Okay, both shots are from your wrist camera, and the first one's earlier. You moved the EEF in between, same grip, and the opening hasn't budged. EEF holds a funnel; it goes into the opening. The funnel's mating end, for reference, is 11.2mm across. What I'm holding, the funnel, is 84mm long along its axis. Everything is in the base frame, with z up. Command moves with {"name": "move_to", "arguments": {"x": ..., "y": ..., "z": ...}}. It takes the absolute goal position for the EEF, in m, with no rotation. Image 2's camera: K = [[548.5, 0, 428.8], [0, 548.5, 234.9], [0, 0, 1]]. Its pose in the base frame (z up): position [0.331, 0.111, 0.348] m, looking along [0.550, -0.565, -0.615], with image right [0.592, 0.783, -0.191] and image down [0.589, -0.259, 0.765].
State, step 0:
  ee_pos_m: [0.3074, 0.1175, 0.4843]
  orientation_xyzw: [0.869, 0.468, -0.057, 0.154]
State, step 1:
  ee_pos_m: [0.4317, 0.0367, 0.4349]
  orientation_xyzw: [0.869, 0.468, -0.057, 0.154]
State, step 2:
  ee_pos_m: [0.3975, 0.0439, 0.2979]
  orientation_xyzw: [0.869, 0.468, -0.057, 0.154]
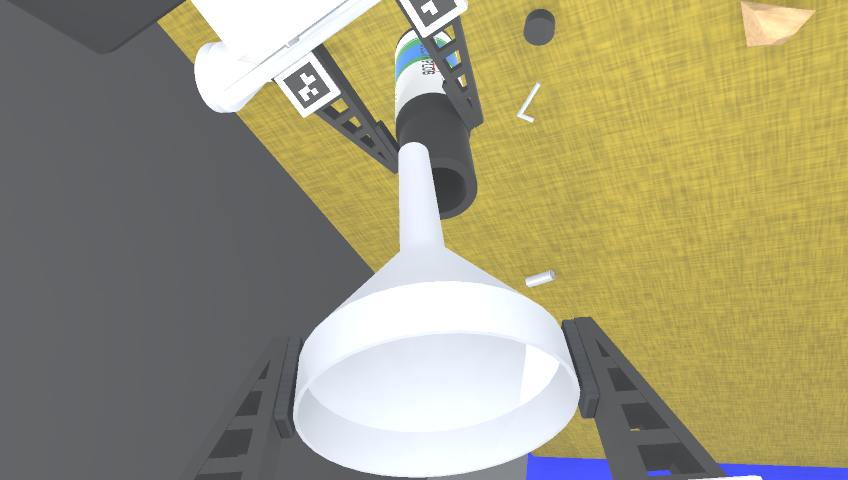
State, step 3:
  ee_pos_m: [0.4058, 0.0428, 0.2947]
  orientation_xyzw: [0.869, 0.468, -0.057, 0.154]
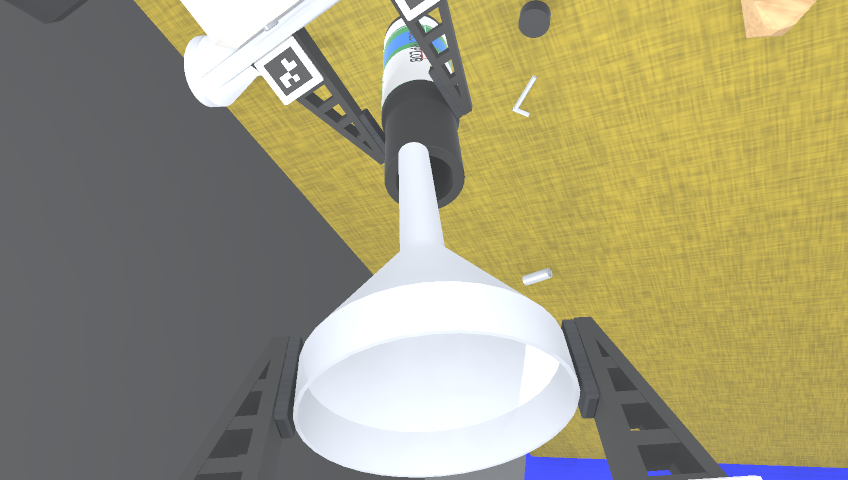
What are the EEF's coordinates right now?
[0.4058, 0.0428, 0.2947]
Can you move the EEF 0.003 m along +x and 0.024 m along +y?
{"name": "move_to", "arguments": {"x": 0.4088, "y": 0.0668, "z": 0.2947}}
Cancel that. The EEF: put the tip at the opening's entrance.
{"name": "move_to", "arguments": {"x": 0.4166, "y": 0.0385, "z": 0.2937}}
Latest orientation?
[0.869, 0.468, -0.057, 0.154]
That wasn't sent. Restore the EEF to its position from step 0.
{"name": "move_to", "arguments": {"x": 0.3074, "y": 0.1175, "z": 0.4843}}
